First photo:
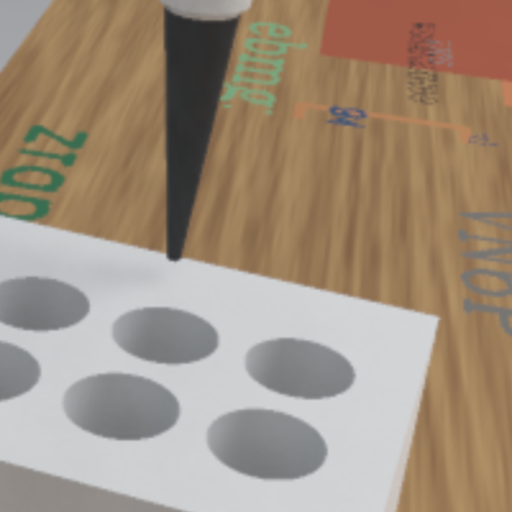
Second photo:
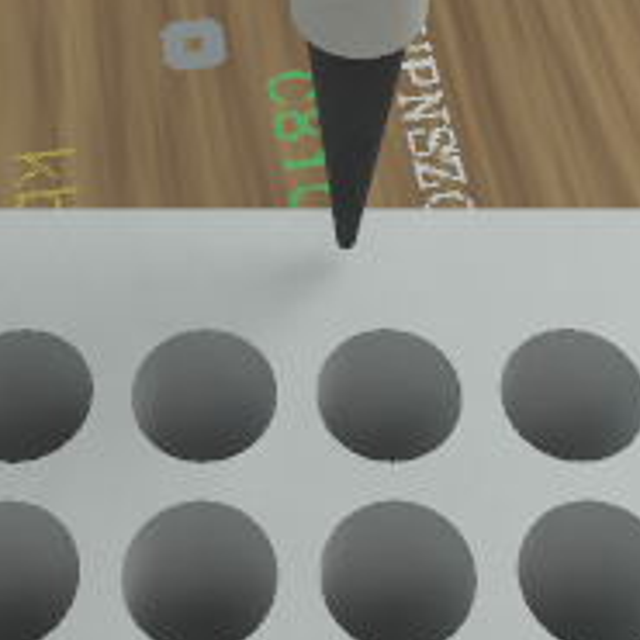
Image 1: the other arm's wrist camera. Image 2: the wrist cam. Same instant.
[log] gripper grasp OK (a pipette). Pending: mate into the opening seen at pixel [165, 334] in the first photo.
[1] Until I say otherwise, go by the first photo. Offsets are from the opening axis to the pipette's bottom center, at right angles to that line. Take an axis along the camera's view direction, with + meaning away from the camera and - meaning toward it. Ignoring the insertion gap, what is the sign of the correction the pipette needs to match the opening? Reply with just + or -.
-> -
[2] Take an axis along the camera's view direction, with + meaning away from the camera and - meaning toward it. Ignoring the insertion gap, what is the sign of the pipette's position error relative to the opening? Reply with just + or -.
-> +
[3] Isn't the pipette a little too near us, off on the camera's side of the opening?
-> No
